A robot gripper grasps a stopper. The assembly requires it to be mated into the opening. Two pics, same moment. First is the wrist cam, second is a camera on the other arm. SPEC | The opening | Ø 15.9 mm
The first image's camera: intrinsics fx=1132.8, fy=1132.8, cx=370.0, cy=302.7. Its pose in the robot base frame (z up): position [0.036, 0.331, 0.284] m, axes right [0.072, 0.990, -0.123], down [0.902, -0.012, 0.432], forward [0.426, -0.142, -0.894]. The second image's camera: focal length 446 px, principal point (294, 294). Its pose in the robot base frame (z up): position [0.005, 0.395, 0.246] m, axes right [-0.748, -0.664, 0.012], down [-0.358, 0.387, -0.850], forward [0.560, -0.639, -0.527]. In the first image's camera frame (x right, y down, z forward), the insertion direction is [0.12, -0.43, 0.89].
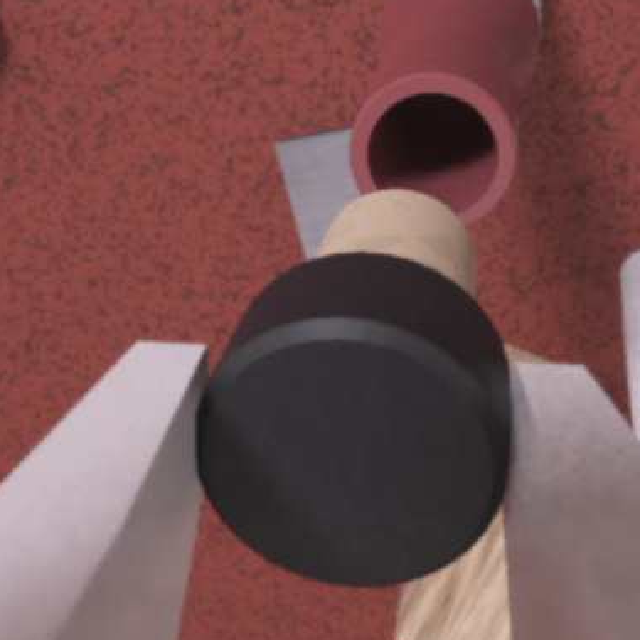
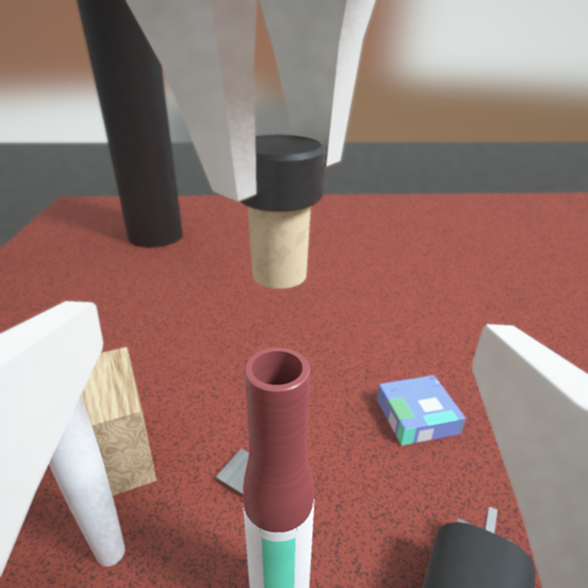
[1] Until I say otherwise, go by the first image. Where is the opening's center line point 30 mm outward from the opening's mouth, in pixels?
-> (409, 255)
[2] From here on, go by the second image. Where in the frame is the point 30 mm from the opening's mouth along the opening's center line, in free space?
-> (276, 284)
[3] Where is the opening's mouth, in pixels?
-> (277, 367)
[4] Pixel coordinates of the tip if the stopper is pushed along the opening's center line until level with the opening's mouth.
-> (280, 367)
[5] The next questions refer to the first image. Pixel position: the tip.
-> (398, 262)
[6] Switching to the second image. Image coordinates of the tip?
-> (279, 274)
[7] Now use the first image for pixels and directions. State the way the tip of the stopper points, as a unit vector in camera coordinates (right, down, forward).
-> [0.12, -0.43, 0.89]
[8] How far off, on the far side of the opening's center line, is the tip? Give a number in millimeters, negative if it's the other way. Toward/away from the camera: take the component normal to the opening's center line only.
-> -0.4
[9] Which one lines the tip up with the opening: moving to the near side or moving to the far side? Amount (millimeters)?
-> Far side, 0.4 mm
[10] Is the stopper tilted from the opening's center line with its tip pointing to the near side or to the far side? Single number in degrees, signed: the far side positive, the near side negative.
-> 0
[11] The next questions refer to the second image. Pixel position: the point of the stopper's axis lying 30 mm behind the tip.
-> (278, 164)
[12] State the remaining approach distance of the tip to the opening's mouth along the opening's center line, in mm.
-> 32.9 mm
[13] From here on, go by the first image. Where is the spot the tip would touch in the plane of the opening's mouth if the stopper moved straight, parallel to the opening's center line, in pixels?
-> (426, 152)
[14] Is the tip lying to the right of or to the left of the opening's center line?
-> Left
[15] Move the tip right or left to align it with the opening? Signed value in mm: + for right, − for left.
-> 0.8
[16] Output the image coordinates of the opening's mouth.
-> (432, 157)
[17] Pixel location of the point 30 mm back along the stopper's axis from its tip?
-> (355, 431)
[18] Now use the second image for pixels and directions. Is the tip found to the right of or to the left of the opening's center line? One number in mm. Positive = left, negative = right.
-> -0.9
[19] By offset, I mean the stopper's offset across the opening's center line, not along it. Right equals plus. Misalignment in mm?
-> 0.9 mm
